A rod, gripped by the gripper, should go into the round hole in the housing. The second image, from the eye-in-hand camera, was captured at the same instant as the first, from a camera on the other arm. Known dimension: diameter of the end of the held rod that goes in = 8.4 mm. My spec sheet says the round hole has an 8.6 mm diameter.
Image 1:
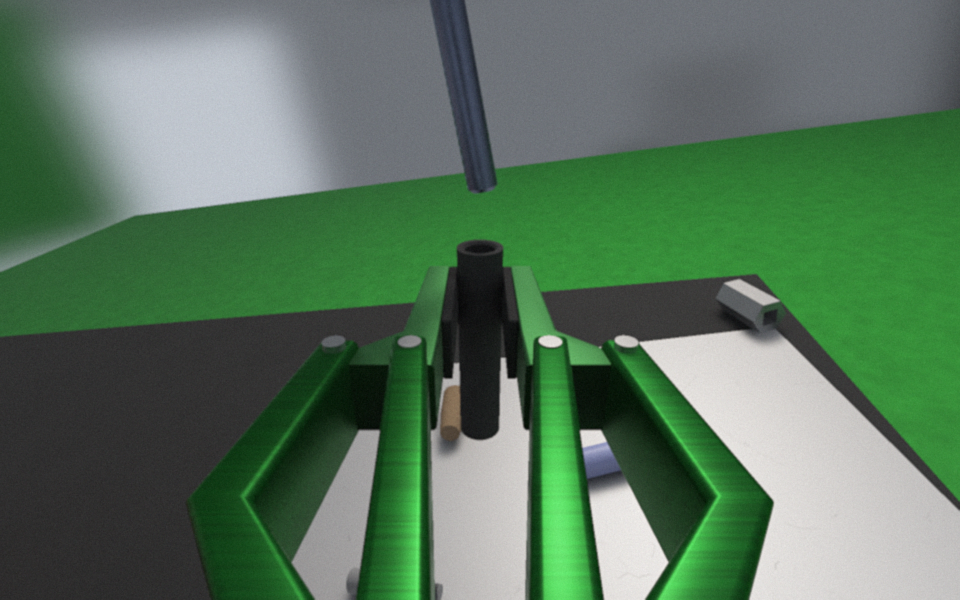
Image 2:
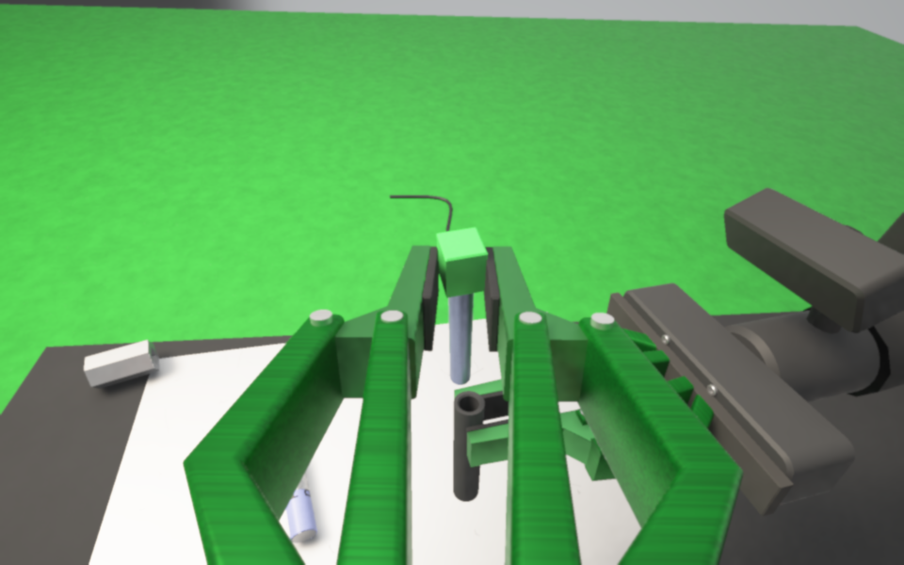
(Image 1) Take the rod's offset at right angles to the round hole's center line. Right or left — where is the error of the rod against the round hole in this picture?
Right
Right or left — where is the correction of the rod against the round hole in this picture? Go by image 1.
Left
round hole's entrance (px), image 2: (469, 402)
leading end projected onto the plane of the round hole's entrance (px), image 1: (483, 242)
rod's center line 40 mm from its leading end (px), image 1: (452, 28)
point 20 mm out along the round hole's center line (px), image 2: (470, 368)
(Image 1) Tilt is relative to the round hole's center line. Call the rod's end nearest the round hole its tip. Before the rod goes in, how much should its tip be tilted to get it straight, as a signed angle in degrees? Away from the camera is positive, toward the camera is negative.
+3°
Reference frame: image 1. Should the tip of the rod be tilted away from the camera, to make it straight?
Yes
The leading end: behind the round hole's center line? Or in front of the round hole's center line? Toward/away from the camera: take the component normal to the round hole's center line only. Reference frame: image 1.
behind
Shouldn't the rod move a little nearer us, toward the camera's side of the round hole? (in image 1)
Yes
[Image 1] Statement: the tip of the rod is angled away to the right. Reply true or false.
true
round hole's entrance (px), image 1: (479, 247)
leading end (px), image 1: (483, 190)
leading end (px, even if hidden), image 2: (460, 377)
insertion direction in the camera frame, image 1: [0.00, 0.90, 0.44]
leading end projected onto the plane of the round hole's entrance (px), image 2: (459, 402)
